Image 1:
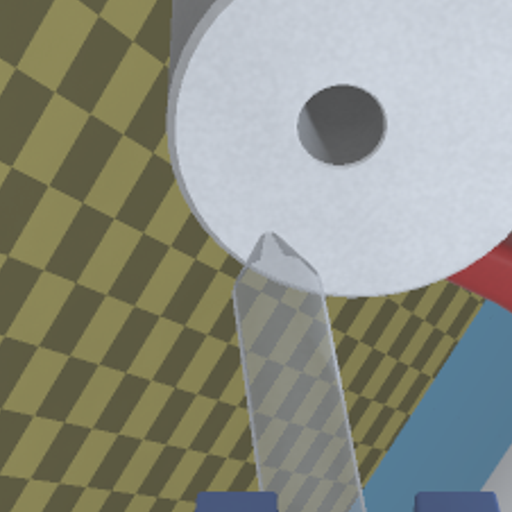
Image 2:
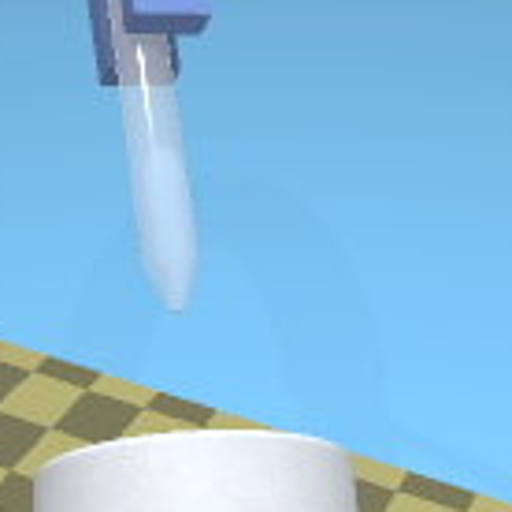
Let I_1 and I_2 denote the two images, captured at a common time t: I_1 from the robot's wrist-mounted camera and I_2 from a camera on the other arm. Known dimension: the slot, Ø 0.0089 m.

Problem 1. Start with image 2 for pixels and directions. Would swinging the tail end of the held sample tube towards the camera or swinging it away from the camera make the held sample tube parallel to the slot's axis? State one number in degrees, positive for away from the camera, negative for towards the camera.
6.7
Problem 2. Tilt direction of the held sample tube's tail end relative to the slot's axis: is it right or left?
left
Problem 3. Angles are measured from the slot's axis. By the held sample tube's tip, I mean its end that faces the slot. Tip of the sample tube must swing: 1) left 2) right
1
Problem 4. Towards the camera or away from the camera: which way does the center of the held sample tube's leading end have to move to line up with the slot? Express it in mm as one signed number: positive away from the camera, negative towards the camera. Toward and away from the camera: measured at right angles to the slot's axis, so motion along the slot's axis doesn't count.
-7.8
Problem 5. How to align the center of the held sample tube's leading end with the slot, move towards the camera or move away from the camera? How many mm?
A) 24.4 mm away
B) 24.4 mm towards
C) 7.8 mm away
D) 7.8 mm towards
D
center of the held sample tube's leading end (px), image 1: (269, 241)
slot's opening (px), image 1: (340, 127)
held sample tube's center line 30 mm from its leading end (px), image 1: (307, 474)
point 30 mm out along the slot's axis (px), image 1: (356, 289)
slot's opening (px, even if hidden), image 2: (192, 471)
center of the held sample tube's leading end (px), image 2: (177, 311)
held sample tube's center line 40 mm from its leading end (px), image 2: (141, 50)
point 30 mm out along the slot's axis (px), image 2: (180, 253)
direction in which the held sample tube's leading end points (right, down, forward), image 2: [0.15, 0.95, -0.28]
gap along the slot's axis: 24.3 mm
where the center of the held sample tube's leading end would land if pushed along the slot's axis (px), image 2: (186, 484)
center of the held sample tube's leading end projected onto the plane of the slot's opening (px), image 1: (264, 114)
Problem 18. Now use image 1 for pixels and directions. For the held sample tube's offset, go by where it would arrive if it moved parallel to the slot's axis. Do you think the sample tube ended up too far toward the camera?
Yes
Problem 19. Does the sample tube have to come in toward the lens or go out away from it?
out
